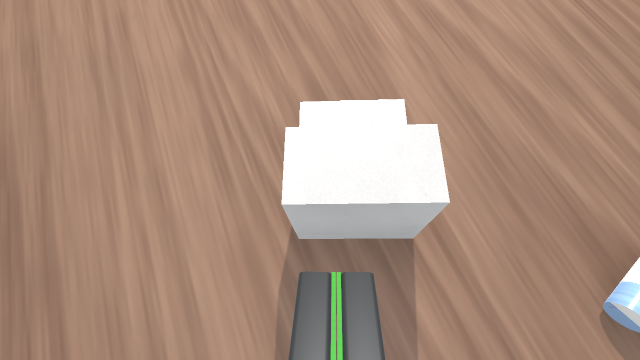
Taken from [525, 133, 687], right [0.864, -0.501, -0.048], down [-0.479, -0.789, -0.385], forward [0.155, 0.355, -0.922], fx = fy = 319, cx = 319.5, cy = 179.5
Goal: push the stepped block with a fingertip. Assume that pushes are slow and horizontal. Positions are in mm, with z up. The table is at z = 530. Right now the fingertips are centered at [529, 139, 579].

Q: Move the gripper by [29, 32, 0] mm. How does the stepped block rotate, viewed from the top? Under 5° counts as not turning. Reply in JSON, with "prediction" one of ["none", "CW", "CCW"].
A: {"prediction": "none"}

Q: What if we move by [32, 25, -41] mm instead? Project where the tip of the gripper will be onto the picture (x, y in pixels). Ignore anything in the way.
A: [366, 212]

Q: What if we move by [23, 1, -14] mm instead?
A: [387, 257]

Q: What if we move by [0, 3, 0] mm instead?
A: [330, 279]
